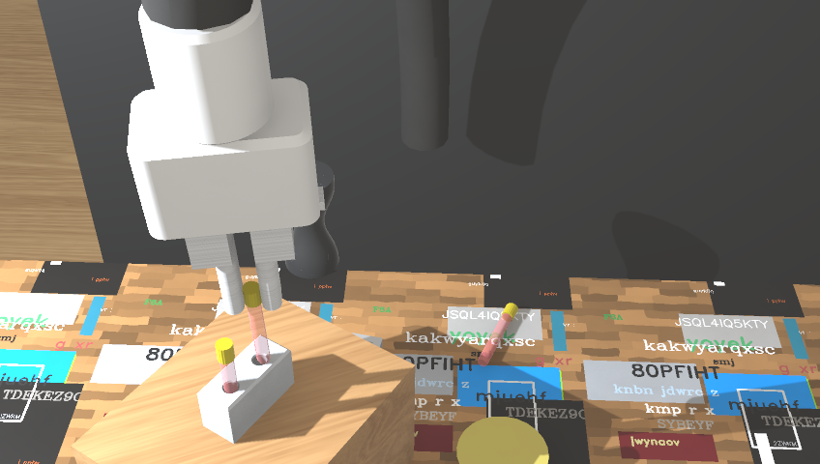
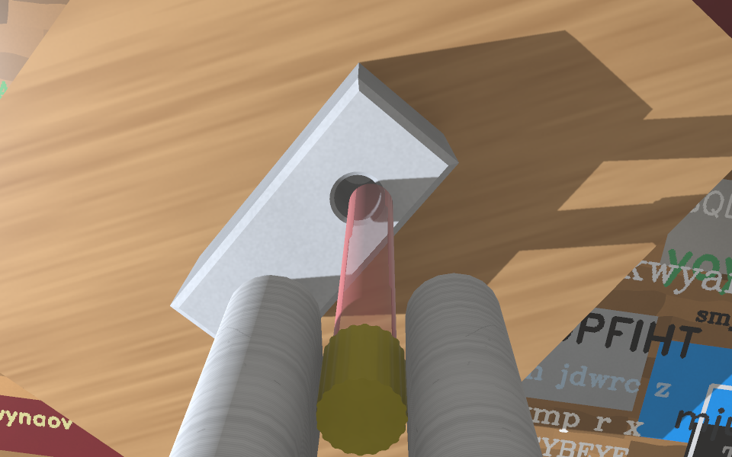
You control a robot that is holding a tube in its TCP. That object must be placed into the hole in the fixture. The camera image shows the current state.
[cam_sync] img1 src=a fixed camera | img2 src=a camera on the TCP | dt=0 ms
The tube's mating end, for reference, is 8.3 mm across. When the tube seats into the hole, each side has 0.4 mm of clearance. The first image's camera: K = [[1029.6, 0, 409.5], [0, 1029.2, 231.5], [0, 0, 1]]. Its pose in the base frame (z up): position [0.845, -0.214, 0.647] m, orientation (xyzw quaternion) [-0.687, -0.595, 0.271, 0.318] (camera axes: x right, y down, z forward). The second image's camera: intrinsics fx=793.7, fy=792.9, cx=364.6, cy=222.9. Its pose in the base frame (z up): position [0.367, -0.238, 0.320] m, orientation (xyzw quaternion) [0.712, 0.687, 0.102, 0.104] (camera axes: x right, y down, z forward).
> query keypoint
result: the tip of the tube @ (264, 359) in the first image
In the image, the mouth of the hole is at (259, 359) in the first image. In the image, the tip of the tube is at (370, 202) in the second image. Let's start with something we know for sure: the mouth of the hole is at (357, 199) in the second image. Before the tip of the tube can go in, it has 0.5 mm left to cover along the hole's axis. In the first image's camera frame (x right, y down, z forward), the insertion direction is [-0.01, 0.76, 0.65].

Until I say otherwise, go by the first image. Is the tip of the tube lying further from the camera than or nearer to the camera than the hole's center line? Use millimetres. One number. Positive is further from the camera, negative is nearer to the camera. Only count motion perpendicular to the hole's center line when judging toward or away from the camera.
-0.8

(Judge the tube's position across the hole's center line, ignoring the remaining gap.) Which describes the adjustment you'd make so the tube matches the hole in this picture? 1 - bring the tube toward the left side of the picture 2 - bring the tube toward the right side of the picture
1

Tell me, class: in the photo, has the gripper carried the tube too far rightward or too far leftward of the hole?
It has carried it too far rightward.

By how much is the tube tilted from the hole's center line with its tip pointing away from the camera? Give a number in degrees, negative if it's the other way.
5

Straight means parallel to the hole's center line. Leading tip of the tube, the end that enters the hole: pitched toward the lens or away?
Away

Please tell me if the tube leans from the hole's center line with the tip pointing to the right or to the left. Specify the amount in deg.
Right, 2 deg

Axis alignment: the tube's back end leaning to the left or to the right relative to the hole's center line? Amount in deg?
Left, 2 deg
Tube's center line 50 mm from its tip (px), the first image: (254, 307)
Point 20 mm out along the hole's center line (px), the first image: (257, 336)
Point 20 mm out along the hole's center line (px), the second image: (356, 230)
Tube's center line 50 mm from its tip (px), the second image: (364, 337)
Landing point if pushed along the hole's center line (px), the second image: (370, 201)
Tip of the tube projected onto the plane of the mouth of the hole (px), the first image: (264, 359)
